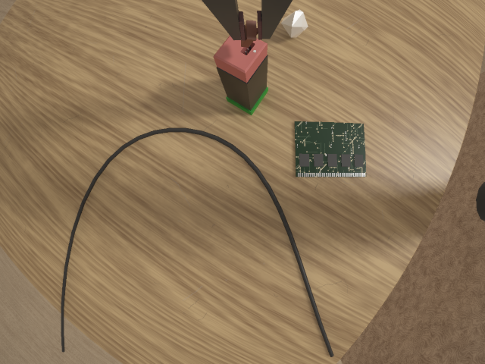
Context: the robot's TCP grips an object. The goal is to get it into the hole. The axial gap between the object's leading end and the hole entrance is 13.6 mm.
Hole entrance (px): (247, 47)
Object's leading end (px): (244, 39)
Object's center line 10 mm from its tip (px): (248, 34)
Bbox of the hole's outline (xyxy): [239, 40, 255, 55]
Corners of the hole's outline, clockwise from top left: (248, 40), (255, 43), (246, 55), (239, 52)
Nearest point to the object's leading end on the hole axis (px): (246, 37)
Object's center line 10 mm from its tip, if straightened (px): (243, 30)
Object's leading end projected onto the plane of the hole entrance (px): (246, 50)
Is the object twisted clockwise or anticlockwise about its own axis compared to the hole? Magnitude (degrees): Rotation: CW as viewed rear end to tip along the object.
34° anticlockwise
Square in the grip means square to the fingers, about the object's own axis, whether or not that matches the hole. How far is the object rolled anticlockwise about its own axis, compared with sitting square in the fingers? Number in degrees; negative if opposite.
-2
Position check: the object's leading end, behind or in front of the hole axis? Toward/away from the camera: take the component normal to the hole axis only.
In front
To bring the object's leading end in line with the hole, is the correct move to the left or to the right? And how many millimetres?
1.3 mm right
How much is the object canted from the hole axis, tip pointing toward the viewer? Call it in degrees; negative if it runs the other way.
-15
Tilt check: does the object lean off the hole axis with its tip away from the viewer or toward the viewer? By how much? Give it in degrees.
15° away
